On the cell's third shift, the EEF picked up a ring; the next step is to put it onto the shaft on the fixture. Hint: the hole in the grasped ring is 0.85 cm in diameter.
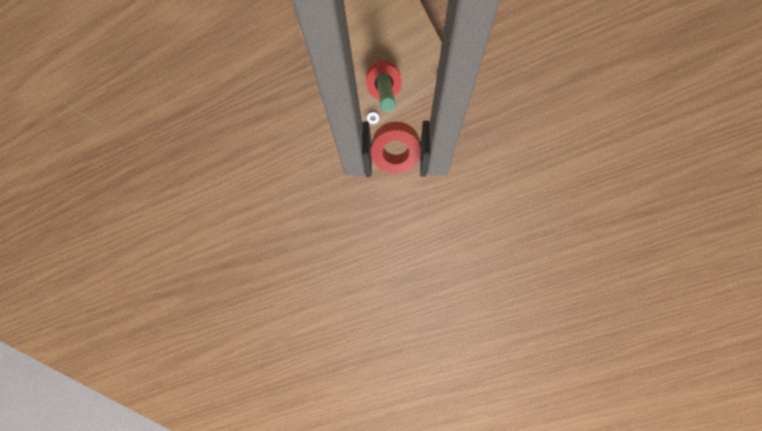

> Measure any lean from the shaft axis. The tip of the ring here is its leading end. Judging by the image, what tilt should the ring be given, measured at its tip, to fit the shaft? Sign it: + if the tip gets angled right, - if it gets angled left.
-5°
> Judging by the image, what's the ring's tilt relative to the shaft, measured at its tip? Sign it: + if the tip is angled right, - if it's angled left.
5°
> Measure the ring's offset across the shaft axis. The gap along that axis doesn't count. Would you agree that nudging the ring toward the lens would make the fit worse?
Yes
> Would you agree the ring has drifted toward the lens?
Yes
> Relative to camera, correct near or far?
Far
